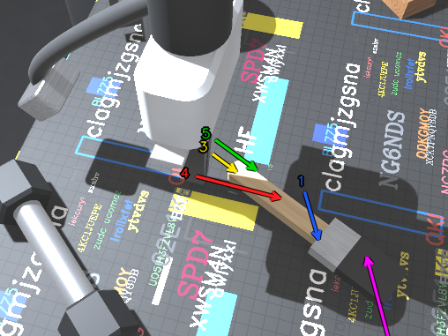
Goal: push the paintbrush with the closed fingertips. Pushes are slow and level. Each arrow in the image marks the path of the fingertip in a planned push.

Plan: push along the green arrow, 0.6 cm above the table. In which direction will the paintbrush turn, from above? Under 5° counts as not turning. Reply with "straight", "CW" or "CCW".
straight
